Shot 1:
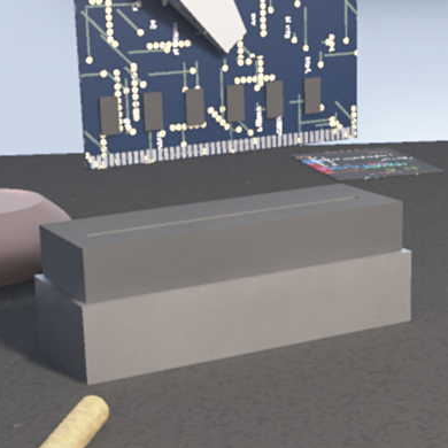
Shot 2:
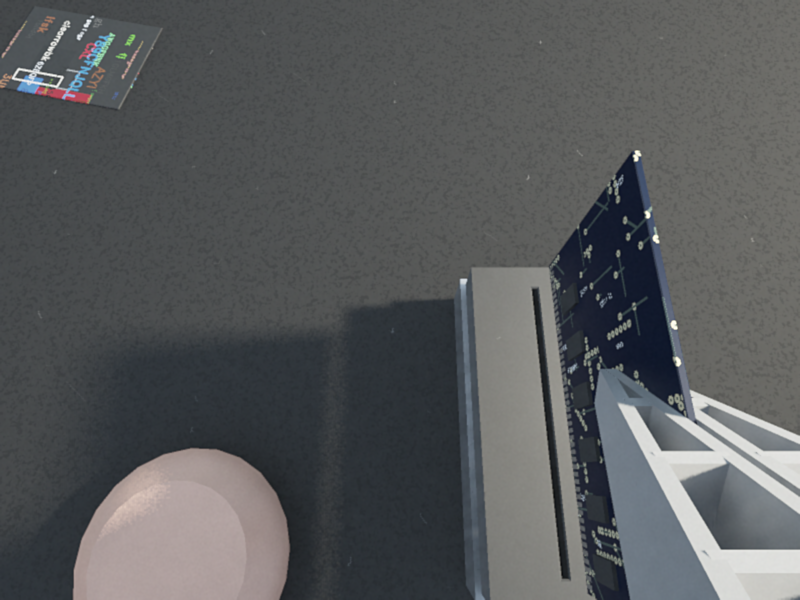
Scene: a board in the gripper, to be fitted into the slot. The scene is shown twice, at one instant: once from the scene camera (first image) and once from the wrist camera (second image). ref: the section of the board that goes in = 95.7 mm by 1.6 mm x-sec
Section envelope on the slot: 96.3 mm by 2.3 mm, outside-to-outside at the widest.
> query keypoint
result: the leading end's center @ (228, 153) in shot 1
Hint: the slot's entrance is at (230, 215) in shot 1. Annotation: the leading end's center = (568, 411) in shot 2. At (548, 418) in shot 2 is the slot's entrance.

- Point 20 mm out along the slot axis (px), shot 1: (227, 153)
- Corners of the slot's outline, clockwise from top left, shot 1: (93, 234), (350, 197), (353, 198), (95, 235)
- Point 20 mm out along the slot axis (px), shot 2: (568, 411)
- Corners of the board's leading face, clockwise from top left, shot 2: (549, 273), (554, 273), (592, 583), (586, 583)
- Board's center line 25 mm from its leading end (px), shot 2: (601, 399)
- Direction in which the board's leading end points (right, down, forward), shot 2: [0.00, 0.34, 0.94]
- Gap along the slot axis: 20.1 mm
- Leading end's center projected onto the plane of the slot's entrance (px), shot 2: (548, 418)
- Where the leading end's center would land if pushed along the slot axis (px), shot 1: (230, 215)
